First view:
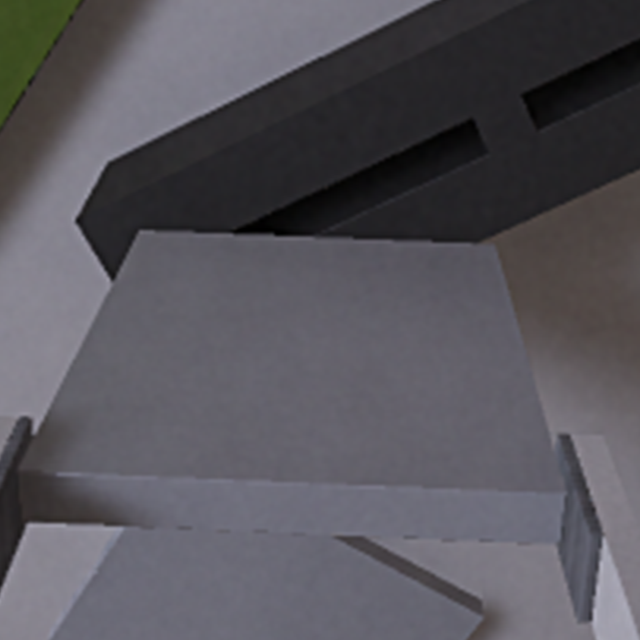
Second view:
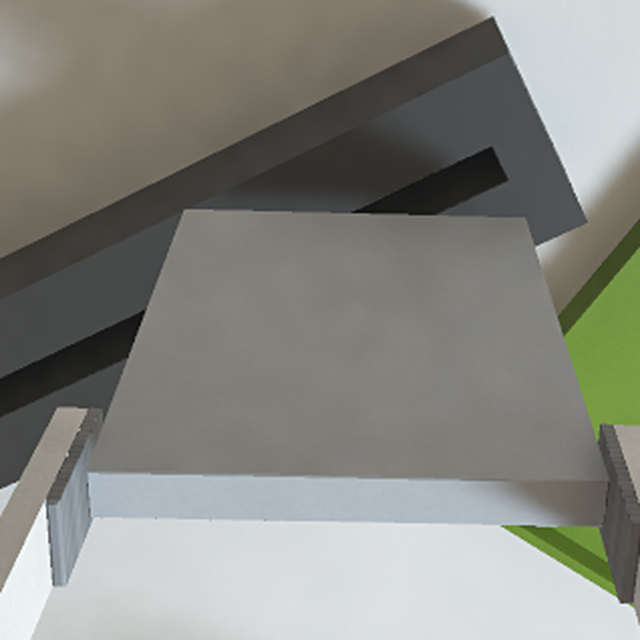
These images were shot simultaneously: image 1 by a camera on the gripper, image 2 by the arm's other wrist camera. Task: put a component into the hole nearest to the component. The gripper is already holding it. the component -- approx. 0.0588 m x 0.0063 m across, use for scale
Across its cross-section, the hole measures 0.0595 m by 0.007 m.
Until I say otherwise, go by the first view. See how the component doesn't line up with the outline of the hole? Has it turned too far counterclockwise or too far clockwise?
clockwise
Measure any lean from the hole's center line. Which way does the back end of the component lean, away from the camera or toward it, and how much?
Toward the camera, 2 degrees.
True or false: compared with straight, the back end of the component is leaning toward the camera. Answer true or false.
true
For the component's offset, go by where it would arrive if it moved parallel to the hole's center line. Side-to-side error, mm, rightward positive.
-0.9 mm
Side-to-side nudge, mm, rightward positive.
0.9 mm
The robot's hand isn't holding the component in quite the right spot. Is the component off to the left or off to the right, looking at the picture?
It's off to the left.
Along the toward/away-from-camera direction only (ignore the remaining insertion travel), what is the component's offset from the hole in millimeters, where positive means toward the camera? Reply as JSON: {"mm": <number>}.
{"mm": -4.4}
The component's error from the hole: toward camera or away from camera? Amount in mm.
Away from camera, 4.4 mm.
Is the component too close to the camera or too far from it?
Too far
